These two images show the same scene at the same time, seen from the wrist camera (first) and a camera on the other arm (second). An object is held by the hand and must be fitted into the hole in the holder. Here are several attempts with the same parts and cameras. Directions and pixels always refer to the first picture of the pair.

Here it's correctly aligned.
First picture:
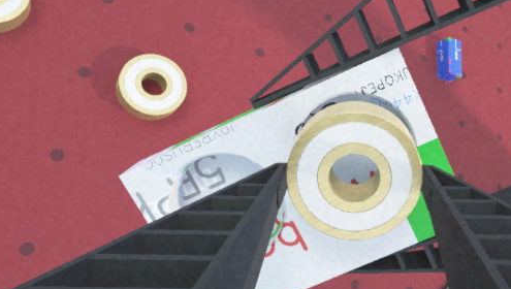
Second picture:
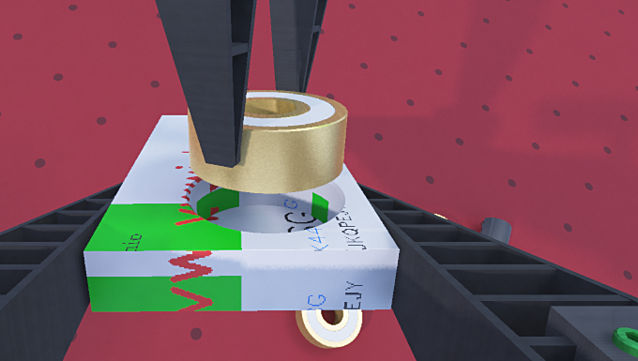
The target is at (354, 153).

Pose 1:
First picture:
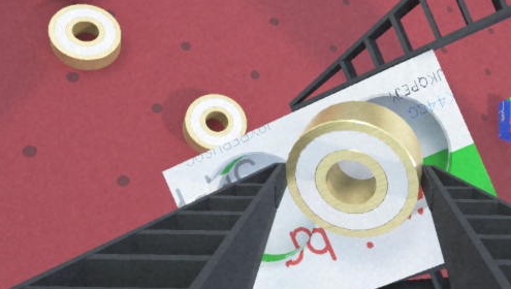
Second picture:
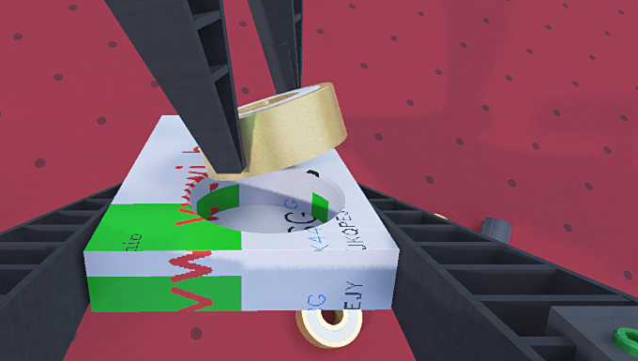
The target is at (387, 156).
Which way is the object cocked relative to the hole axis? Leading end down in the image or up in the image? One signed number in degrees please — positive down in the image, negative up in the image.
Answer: -20.6
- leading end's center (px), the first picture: (359, 158)

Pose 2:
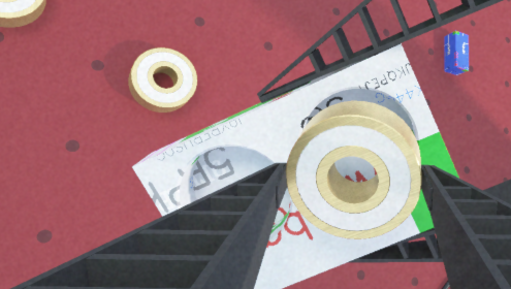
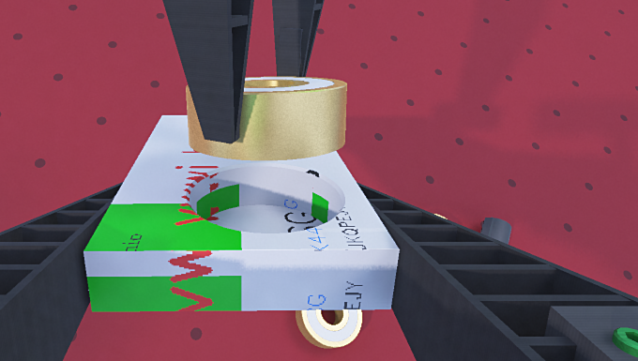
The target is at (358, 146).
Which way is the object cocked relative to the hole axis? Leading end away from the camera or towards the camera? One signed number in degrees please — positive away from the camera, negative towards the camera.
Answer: -3.9
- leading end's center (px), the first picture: (357, 160)

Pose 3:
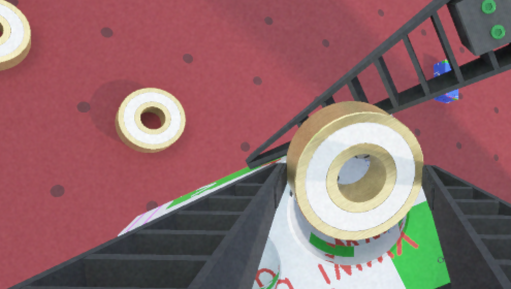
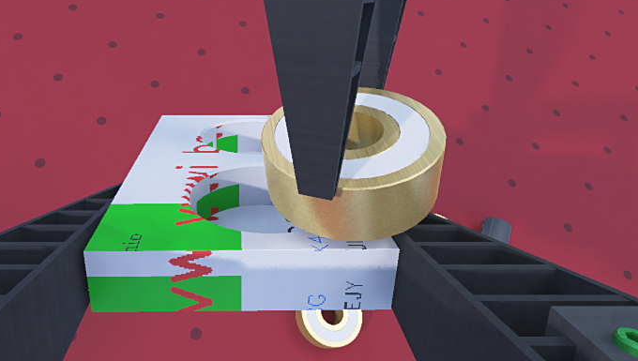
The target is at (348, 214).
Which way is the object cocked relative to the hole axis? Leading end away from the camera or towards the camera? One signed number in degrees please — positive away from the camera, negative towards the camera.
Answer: -0.4
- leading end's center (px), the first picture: (347, 162)
